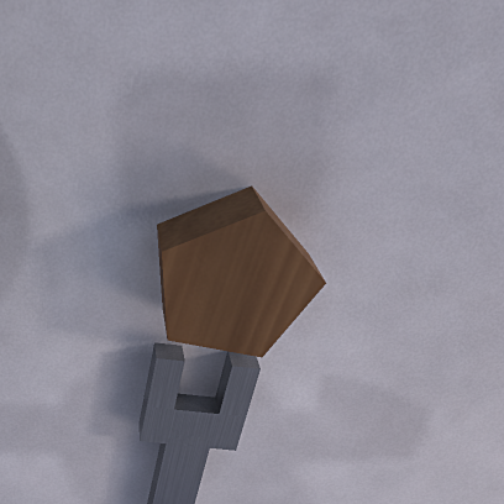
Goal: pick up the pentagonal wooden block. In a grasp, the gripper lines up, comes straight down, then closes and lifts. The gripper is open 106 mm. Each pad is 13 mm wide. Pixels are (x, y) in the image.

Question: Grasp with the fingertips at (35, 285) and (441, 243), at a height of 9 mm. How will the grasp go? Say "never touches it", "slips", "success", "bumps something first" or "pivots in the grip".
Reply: success
